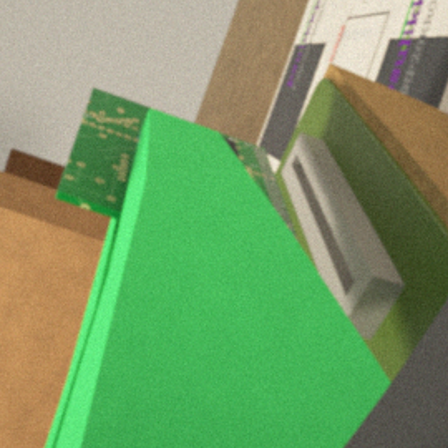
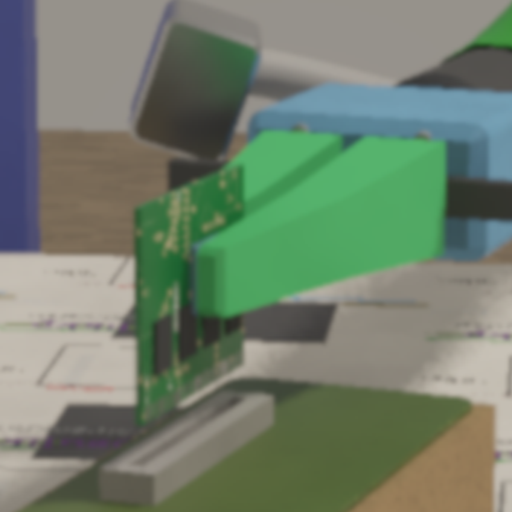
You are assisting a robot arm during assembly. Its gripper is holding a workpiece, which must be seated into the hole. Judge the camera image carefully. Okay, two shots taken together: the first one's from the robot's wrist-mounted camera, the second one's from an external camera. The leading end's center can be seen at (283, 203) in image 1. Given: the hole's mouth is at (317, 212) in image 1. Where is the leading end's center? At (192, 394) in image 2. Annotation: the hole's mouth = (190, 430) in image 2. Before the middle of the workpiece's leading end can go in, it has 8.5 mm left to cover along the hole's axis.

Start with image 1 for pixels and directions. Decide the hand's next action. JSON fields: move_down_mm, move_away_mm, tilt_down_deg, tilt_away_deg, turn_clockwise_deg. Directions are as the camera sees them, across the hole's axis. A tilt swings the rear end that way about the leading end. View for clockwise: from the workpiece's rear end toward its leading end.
{"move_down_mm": -0.5, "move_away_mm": -0.2, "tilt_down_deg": 0, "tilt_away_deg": 0, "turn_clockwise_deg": 0}
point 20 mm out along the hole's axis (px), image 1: (237, 184)
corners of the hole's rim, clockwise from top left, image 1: (296, 153), (354, 282), (345, 296), (291, 164)
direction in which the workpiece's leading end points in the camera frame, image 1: [0.93, 0.32, 0.15]
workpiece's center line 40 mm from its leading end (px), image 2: (191, 221)
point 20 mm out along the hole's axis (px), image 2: (189, 344)
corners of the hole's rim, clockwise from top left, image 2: (128, 465), (233, 397), (247, 398), (142, 466)
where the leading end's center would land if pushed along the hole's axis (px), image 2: (192, 430)
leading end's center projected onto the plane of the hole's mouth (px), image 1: (316, 214)

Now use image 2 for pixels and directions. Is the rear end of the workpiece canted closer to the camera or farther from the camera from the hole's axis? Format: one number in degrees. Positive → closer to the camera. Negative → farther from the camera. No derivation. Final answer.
0
